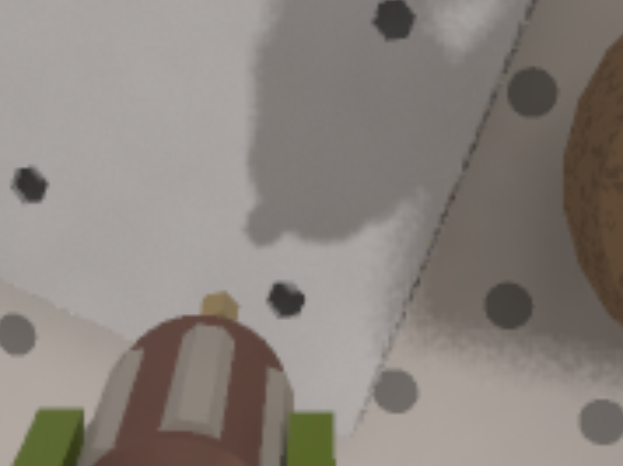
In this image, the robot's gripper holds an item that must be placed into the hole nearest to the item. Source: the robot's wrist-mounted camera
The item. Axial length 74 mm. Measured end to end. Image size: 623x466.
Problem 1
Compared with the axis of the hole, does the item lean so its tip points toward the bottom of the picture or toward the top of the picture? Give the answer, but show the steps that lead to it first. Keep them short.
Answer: Tip at [219, 309]
50 mm back along its center line: [192, 449]
If it were straight, that would be at [89, 411]
The difference has a component of 34.8 px toward the bottom of the picture
At about 7.89 px/mm, that's 34.8 / 7.89 = 4.4 mm
Its back end leans asin(4.4 / 50) = 5° that way, so its tip points toward the top of the picture
Final answer: up
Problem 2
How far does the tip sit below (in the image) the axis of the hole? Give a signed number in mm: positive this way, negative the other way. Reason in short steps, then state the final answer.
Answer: Tip at [219, 309], hole at [285, 300]
Gap along the axis ≈ 21.3 mm
Pushed straight in, it lands at [258, 278]
Its miss has a component of 20.3 px toward the top of the picture
Scale that way ≈ 5.76 px/mm
Offset = 20.3 / 5.76 = 3.5 mm
Final answer: -3.5
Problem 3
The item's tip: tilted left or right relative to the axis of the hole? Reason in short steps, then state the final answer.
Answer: Tip at [219, 309]
50 mm back along its center line: [192, 449]
If it were straight, that would be at [89, 411]
The difference has a component of 96.2 px right
At about 7.86 px/mm, that's 96.2 / 7.86 = 12.2 mm
Its back end leans asin(12.2 / 50) = 14° that way, so its tip points left
Final answer: left
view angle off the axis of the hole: 21°
